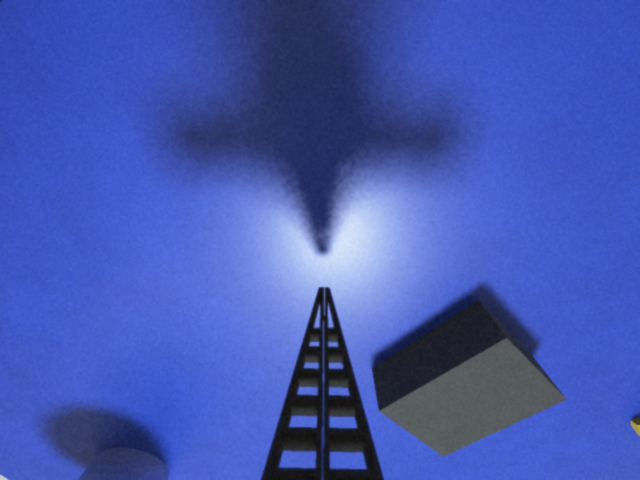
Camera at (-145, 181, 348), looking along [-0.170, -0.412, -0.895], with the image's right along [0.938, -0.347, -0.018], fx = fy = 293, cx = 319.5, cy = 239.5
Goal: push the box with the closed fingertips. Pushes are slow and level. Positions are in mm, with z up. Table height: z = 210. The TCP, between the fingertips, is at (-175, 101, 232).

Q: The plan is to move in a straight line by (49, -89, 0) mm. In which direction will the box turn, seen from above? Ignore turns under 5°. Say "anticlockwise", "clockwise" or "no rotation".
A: no rotation

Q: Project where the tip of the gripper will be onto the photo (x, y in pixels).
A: (457, 387)

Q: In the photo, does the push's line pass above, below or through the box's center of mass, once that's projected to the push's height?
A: Through it
